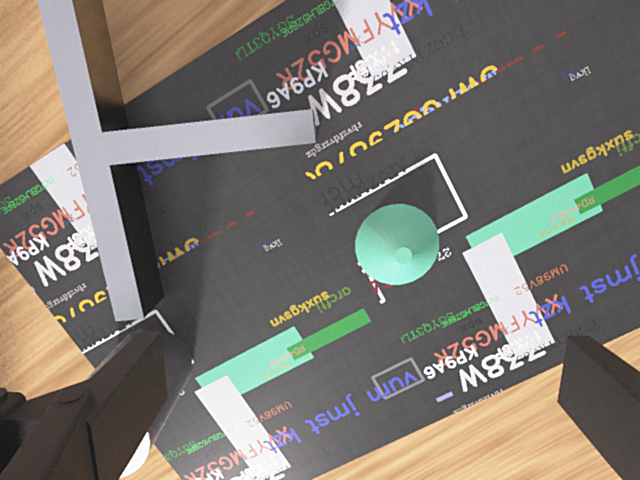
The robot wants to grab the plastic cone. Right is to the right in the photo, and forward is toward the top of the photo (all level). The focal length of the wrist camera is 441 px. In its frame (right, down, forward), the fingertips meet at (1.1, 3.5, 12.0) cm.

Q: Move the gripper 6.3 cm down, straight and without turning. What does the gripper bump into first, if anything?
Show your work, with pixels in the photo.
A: Path of the gripper's tip: (362, 367) to (350, 285)
Height above the table: 11.7 cm to 5.5 cm
Nothing is in the way.
Answer: Nothing

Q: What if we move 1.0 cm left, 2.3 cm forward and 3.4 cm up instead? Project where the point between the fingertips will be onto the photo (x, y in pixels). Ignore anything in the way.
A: (325, 355)

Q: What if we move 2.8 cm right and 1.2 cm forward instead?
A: (468, 326)

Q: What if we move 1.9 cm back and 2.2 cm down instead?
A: (355, 382)

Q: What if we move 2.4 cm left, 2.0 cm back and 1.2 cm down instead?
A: (280, 404)
